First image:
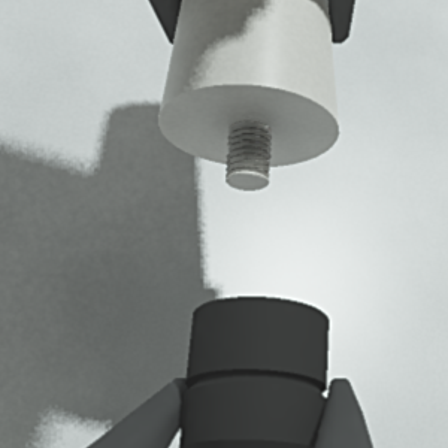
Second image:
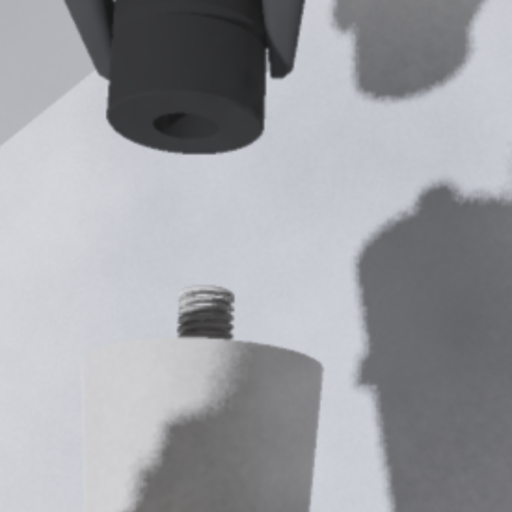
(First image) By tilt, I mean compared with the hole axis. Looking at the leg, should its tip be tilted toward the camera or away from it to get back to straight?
toward

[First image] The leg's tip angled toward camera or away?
away

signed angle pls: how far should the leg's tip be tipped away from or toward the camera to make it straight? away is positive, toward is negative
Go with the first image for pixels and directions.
-2°

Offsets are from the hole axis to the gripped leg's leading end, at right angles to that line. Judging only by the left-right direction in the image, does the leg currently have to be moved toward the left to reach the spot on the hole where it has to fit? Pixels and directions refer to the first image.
No

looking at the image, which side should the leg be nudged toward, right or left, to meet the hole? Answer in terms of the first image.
right

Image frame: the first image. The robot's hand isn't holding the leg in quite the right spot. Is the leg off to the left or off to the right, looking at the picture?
It's off to the left.
